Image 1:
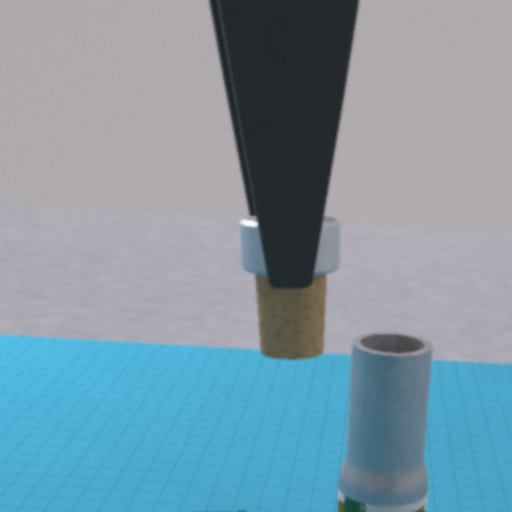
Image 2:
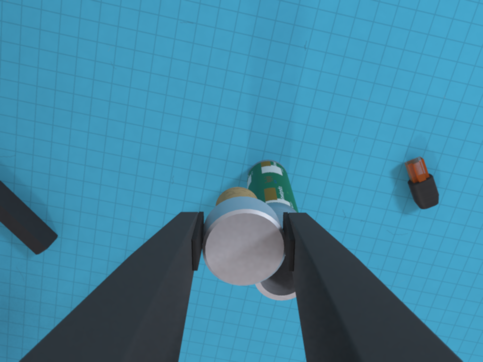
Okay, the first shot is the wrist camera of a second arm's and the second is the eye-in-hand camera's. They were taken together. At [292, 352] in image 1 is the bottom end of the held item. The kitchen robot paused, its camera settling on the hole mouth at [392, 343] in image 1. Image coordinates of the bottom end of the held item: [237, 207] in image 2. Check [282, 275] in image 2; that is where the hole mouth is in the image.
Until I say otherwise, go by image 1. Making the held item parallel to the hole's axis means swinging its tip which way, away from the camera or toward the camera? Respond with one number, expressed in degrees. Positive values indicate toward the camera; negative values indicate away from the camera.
-4

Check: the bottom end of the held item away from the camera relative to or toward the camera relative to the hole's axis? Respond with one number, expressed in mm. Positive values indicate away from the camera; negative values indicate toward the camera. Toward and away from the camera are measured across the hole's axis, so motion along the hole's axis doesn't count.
-25.6

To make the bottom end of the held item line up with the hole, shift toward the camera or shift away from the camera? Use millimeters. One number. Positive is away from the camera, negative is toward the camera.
25.6
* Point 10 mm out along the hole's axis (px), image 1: [394, 312]
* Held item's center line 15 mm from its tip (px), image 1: [291, 300]
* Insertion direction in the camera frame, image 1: [-0.06, 0.93, 0.37]
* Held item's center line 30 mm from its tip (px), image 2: [243, 239]
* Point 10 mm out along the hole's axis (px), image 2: [284, 288]
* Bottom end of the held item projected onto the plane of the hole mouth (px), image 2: [237, 204]
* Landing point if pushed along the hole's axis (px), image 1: [291, 363]
